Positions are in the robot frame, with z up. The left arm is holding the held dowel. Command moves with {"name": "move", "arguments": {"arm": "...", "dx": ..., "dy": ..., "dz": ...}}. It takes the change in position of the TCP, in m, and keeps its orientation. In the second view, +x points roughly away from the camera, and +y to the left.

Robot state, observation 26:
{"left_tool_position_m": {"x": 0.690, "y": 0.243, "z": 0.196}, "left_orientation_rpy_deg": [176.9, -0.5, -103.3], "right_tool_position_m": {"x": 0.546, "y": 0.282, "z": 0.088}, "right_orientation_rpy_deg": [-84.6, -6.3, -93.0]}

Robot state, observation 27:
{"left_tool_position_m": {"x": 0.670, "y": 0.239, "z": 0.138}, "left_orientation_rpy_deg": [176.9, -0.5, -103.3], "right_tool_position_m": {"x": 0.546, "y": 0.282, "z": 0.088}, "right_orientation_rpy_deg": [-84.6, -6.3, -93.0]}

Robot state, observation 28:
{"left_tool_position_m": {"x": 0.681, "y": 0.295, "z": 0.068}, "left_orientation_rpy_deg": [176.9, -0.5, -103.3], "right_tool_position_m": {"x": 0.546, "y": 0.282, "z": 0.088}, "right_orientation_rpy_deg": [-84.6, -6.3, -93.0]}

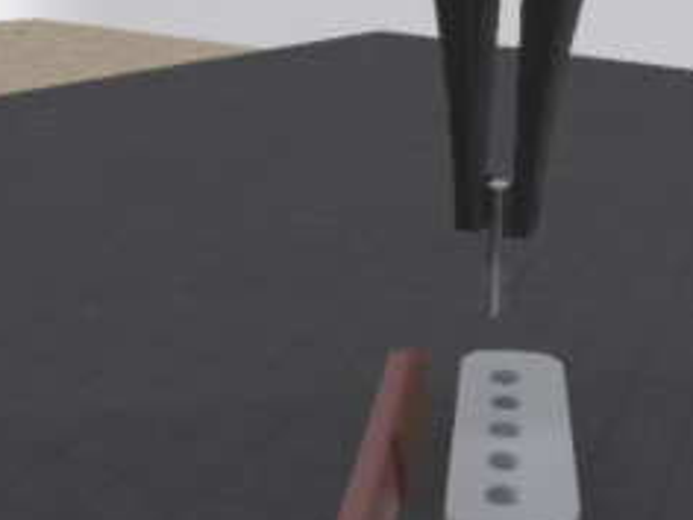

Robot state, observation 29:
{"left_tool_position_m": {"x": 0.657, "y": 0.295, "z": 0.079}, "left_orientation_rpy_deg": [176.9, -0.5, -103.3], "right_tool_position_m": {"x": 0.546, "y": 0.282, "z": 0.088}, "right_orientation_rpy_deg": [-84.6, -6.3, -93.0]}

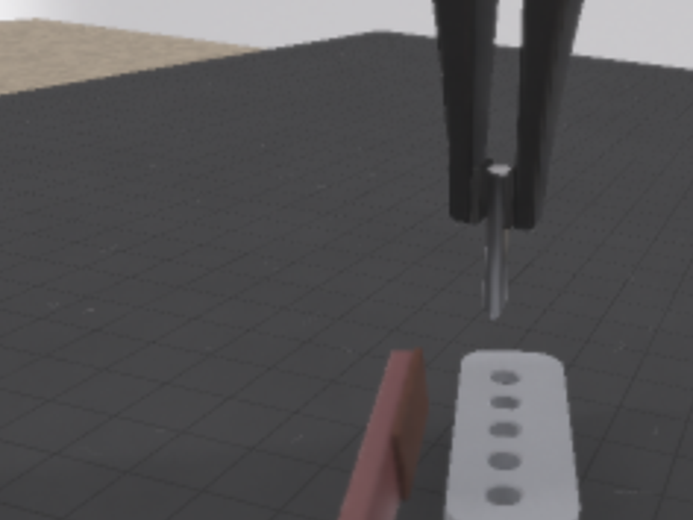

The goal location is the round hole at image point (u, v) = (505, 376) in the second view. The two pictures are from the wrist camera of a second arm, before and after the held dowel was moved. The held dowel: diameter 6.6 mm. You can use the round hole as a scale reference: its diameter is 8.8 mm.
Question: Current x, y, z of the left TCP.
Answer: {"x": 0.657, "y": 0.295, "z": 0.079}
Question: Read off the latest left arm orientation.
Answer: [176.9, -0.5, -103.3]
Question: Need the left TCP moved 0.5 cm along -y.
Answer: {"name": "move", "arguments": {"arm": "left", "dx": 0.000, "dy": -0.005, "dz": 0.000}}
